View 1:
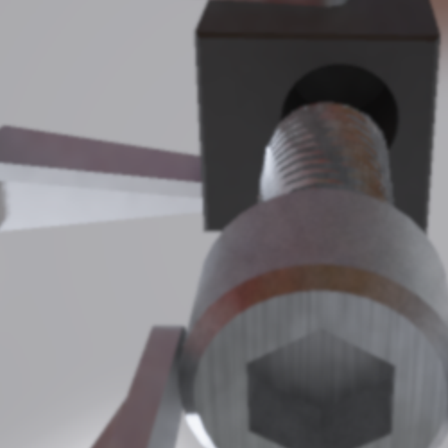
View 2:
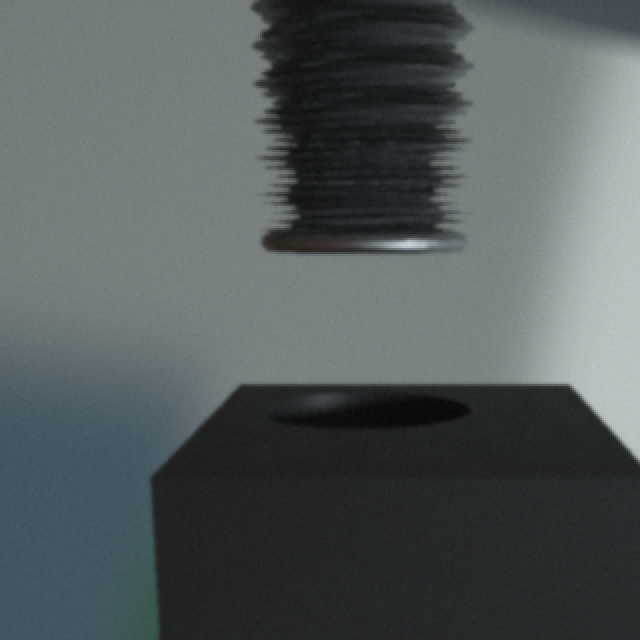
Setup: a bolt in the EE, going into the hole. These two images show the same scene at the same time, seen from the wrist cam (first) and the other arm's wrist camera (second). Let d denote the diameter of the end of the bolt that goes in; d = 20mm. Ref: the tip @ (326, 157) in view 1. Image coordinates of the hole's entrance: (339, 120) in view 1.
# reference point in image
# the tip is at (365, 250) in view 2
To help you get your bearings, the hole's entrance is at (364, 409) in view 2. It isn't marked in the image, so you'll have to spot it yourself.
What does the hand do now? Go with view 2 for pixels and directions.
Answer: Shift the bolt 2.2 mm away from the camera. Then guide it straight in.

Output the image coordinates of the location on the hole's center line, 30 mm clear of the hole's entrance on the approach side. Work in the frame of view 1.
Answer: (340, 195)

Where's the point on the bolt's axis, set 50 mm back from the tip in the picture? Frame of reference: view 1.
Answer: (322, 328)

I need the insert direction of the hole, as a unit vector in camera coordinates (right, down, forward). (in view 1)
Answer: [0.02, -0.46, 0.89]

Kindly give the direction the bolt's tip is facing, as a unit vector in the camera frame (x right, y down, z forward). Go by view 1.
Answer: [0.02, -0.46, 0.89]

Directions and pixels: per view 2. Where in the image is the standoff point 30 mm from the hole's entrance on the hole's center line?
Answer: (361, 84)

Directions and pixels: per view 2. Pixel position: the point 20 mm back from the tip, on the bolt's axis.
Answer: (363, 19)

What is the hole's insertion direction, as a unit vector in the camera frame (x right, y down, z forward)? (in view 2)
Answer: [0.00, 0.97, 0.24]

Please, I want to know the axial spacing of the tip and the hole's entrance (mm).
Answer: 15.3 mm

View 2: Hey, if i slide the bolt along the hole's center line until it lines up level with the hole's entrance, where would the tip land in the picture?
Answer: (367, 413)

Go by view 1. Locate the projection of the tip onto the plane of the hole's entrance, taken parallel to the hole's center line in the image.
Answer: (327, 122)
